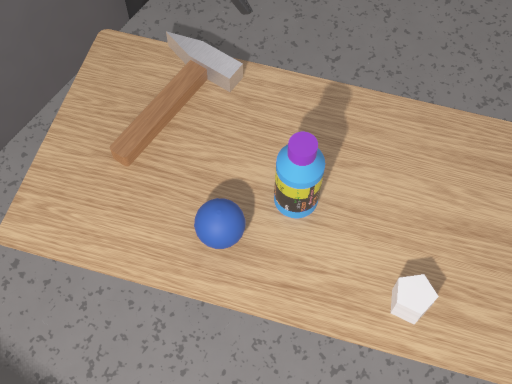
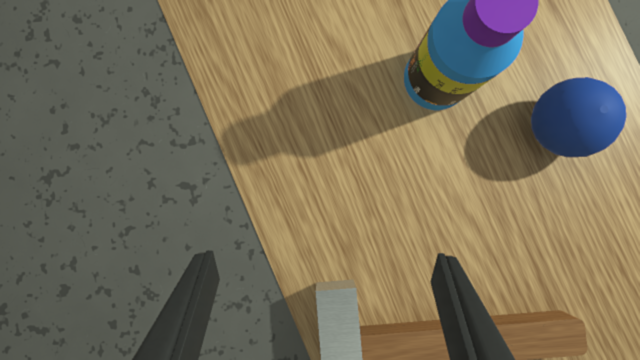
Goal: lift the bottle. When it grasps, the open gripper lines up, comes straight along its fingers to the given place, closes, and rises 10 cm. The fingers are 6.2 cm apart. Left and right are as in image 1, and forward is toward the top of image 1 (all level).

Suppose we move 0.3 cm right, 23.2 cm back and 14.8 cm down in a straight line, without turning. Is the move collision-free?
No
